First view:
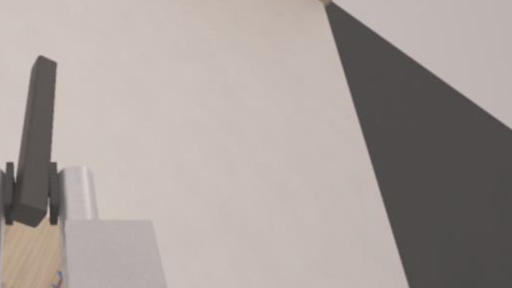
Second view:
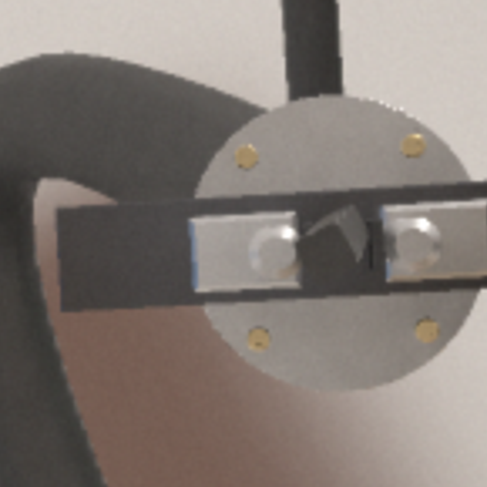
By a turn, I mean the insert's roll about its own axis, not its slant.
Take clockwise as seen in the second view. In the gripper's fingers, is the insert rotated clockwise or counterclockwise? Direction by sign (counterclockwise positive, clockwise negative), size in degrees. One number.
24.9
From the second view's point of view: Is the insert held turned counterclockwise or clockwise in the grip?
Counterclockwise
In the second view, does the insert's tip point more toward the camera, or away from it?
Toward
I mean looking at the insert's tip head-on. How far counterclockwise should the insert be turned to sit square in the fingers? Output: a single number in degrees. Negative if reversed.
-24.9
